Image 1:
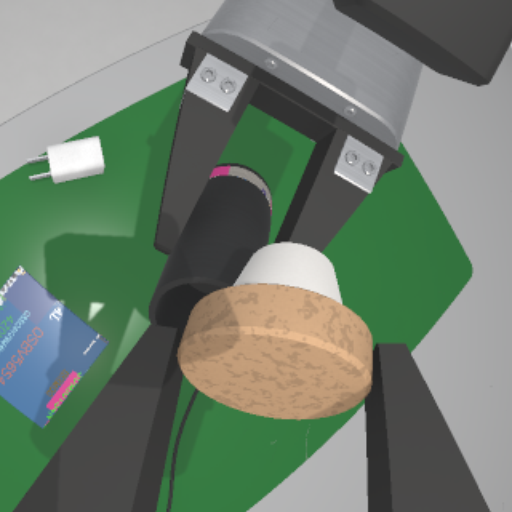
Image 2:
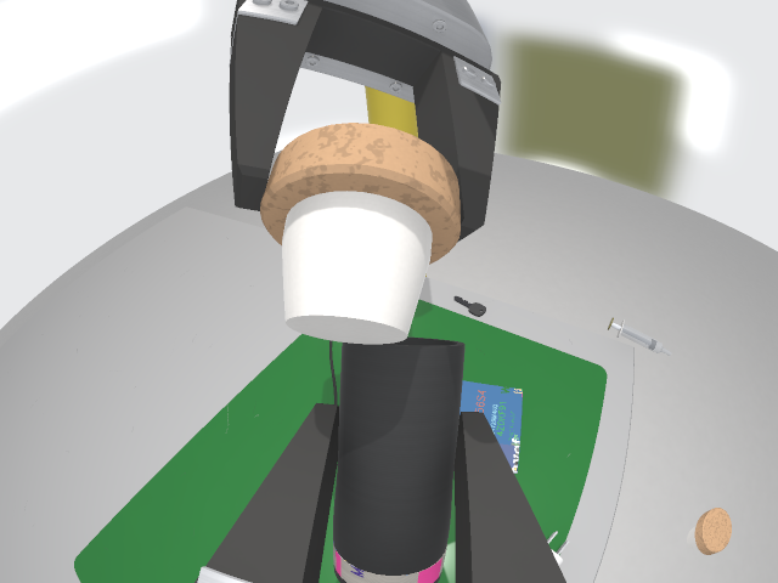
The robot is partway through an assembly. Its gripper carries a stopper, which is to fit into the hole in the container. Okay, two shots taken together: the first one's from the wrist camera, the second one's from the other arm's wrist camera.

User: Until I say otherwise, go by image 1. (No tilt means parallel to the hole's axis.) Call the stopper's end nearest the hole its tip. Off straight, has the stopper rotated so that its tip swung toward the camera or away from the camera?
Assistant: Toward the camera
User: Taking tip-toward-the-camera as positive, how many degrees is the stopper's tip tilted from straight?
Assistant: 14 degrees
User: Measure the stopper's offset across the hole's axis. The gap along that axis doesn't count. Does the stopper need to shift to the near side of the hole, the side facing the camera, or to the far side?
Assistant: far
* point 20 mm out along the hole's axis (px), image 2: [407, 268]
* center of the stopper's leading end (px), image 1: [291, 273]
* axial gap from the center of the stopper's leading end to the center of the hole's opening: 3.0 mm
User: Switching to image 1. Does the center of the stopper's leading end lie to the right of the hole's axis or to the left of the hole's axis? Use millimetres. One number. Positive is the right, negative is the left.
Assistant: 22.3
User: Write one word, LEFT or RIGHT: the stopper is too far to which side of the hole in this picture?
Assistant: RIGHT
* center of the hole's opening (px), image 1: [204, 322]
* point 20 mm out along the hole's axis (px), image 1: [193, 373]
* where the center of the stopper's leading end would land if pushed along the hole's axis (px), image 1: [291, 266]
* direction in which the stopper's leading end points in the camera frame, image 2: [-0.08, 0.94, -0.34]
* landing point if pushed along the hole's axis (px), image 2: [345, 348]
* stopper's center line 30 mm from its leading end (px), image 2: [363, 197]
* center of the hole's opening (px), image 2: [403, 340]
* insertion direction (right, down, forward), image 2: [-0.05, 1.00, -0.08]
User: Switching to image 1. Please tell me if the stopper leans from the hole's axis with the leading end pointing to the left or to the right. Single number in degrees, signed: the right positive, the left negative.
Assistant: 7
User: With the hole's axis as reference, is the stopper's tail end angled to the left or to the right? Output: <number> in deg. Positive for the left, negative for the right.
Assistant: 7
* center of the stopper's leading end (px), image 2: [346, 332]
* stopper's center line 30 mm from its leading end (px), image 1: [273, 376]
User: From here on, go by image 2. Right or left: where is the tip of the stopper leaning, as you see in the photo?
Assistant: left
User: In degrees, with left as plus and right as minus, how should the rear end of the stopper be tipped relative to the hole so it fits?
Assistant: +2°
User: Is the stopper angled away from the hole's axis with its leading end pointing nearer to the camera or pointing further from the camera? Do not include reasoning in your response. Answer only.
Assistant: nearer
